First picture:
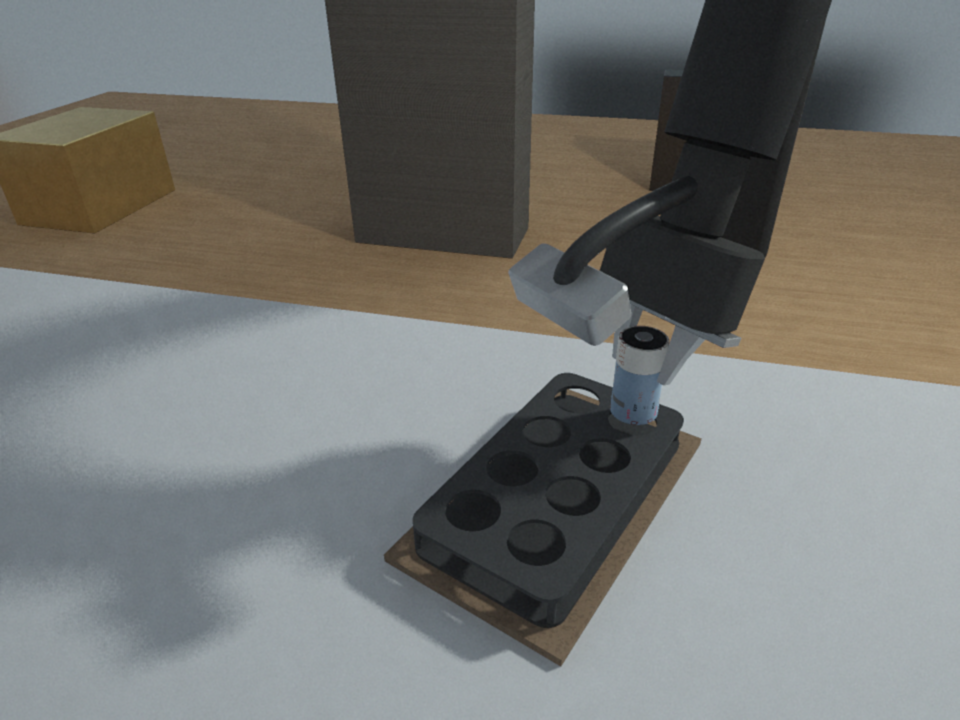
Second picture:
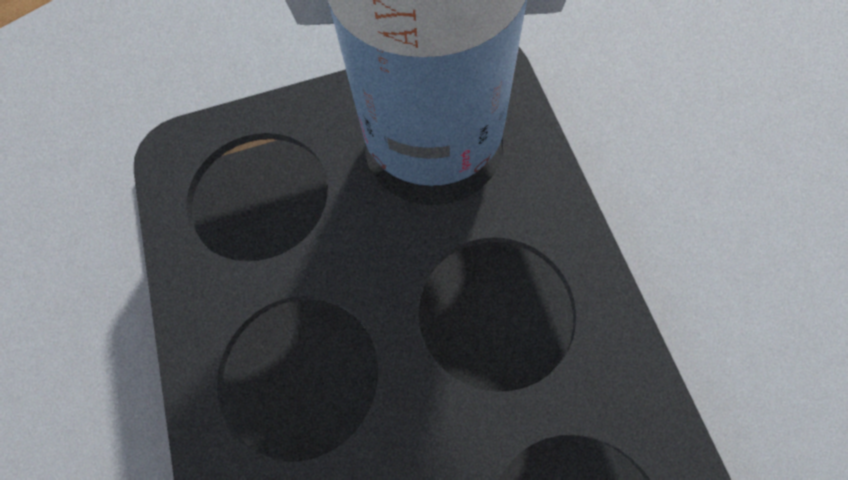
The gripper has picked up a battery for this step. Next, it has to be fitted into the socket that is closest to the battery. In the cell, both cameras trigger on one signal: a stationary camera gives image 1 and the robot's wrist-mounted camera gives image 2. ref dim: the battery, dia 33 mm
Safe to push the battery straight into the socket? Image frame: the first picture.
Yes. It's lined up and straight, so push it straight in.
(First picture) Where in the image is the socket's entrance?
(632, 420)
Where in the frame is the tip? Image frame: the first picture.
(633, 410)
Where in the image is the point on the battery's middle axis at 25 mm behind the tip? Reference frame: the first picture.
(637, 381)
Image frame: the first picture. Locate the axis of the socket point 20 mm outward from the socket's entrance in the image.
(635, 397)
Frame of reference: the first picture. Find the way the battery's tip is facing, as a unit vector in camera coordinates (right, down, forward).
[0.01, 0.83, 0.55]
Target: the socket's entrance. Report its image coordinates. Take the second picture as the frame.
(433, 142)
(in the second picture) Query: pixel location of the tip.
(432, 123)
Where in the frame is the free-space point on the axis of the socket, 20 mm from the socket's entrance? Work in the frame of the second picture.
(431, 92)
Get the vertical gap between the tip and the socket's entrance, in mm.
8.8
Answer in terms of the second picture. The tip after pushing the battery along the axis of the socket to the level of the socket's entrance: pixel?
(433, 142)
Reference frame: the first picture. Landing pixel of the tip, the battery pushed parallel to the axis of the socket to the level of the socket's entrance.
(632, 420)
